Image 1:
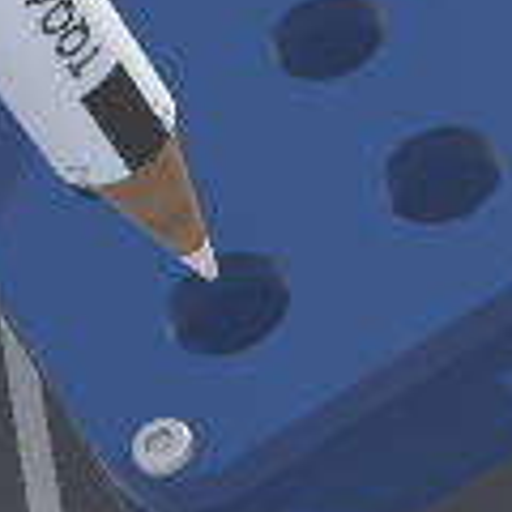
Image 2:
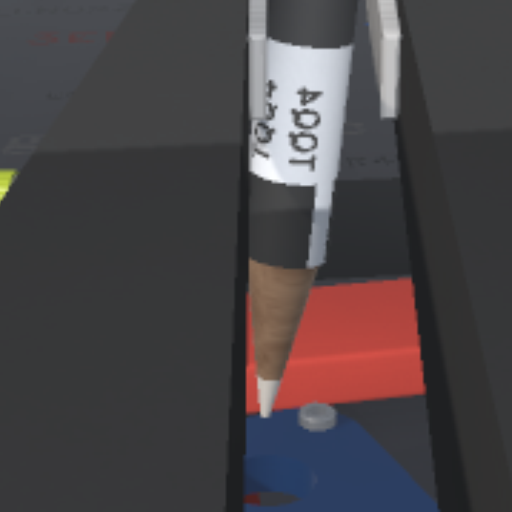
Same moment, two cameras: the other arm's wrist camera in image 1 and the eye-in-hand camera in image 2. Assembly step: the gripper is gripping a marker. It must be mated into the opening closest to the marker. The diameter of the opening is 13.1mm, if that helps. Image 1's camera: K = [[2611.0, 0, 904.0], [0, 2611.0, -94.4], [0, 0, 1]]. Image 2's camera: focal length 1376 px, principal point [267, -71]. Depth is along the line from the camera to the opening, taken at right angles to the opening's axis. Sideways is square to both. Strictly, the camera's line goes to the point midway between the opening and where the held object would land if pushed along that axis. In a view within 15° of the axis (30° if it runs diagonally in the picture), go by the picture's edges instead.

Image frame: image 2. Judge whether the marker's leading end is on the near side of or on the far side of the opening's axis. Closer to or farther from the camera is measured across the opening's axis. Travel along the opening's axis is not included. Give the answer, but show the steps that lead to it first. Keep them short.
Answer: Image 2: bottom at [265, 415], opening at [269, 479]
Image 1: bottom at [211, 274], opening at [227, 303]
Let g be the gap along the axis, d the offset away from image 2's camera, and s the offset to the right in image 2
s ≈ -0.5 mm
In image 2 it looks 8.5 mm out along the axis: 0.86 g + 0.51 d = 8.5
In image 1 it looks 3.3 mm out along the axis: 0.63 g - 0.75 d + 0.2 s = 3.3
Solving: g = 8.4 mm, d = 2.5 mm
So: far side
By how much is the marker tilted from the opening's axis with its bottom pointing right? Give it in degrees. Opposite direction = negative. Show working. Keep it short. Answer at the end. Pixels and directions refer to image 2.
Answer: Bottom at [265, 415]
50 mm back along its center line: [303, 74]
If it were straight, that would be at [261, 72]
The difference has a component of 42.0 px right
At about 7.35 px/mm, that's 42.0 / 7.35 = 5.7 mm
Its tail end leans asin(5.7 / 50) = 7° that way, so its bottom points left
So: -7
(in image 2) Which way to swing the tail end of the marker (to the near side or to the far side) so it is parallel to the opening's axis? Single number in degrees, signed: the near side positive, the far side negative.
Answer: 0
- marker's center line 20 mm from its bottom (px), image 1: [132, 159]
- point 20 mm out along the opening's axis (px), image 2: [267, 346]
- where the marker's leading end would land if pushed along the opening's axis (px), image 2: [265, 470]
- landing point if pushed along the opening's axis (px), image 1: [233, 321]
